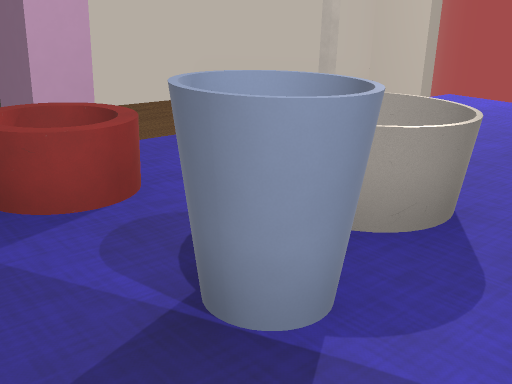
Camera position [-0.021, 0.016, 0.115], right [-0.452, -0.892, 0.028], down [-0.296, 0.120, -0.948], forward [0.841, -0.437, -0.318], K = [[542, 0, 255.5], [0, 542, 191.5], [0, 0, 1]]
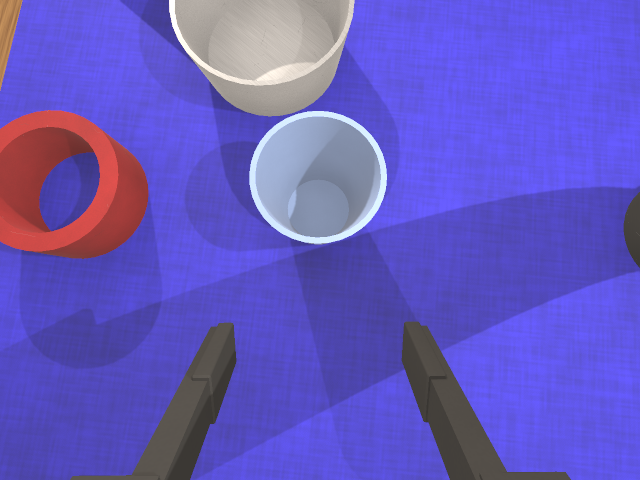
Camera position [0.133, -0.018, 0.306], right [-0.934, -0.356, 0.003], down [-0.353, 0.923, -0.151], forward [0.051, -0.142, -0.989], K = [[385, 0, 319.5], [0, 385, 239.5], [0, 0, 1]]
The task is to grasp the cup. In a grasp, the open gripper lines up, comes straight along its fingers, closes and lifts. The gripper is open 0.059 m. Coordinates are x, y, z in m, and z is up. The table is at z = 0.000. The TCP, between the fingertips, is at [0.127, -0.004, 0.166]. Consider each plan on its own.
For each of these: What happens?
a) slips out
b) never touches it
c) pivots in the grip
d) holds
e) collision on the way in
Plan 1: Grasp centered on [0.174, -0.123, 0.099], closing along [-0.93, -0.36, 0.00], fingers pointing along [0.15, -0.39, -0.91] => b
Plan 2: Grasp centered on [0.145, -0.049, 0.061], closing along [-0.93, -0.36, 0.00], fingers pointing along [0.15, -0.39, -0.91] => a
